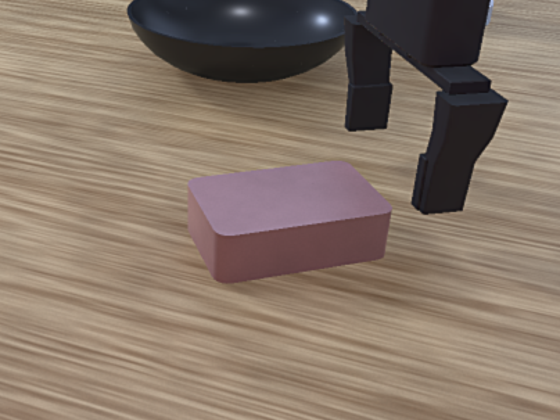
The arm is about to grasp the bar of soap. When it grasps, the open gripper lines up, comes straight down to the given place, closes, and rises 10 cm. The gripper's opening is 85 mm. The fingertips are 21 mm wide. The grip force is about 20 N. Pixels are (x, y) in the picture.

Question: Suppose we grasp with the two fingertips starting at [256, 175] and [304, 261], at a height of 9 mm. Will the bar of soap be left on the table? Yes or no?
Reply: No
